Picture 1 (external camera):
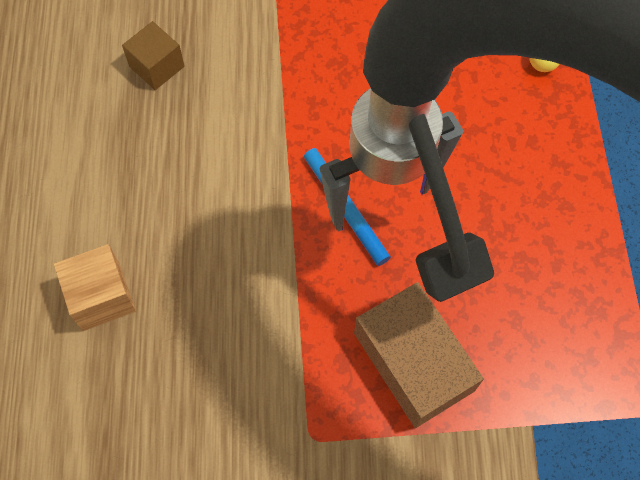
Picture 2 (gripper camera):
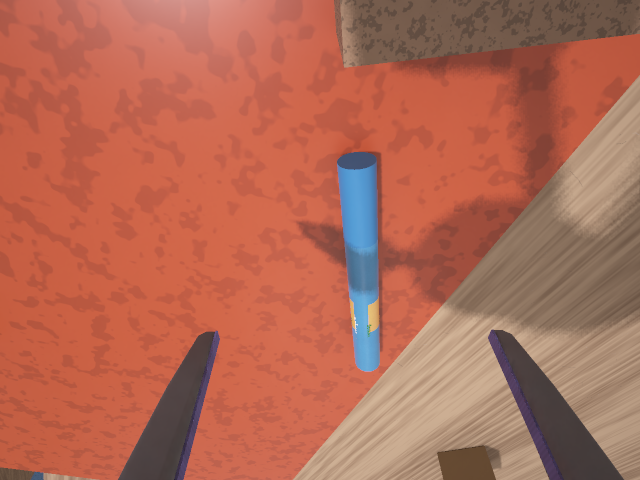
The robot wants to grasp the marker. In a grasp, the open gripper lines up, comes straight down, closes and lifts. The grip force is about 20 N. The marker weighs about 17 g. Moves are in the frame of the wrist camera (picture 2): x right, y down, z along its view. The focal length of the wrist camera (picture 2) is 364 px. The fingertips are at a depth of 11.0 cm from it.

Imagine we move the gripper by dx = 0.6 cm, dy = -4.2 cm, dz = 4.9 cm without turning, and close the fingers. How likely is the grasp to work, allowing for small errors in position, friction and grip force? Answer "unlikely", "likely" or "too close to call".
too close to call

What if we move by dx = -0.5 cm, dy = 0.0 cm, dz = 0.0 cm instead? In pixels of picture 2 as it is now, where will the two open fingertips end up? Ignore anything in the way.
[200, 334] and [471, 333]

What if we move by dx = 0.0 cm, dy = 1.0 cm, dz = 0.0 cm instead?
[219, 366] and [489, 365]
